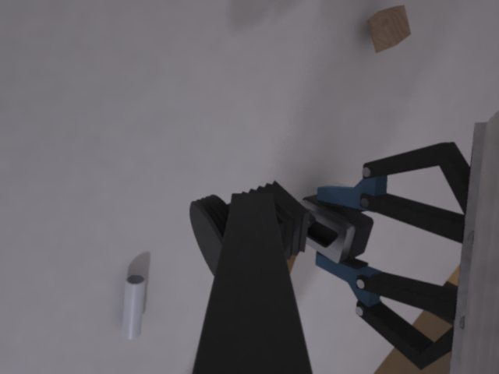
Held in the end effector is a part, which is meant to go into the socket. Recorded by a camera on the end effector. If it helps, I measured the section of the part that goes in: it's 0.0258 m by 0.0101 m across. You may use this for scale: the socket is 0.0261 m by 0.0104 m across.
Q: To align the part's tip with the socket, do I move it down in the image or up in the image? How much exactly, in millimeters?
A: 12.7 mm down
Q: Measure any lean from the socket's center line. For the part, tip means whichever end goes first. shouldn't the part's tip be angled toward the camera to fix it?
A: no
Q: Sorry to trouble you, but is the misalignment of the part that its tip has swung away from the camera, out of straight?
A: No
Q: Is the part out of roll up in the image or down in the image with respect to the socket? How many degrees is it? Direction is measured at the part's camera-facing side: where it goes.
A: 7° down
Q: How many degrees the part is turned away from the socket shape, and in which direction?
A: 7° clockwise
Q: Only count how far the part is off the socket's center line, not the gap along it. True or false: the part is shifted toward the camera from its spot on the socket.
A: True
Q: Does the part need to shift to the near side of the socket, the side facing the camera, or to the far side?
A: far
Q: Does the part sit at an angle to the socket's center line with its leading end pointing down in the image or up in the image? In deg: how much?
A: 4° up
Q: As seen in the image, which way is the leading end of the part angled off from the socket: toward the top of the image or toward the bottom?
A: top
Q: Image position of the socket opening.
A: (315, 231)
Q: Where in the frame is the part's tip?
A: (300, 211)
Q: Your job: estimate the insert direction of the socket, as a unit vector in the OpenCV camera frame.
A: [0.75, -0.15, 0.65]
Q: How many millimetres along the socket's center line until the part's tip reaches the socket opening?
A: 12.4 mm
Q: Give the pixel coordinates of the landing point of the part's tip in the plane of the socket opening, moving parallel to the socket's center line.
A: (315, 207)
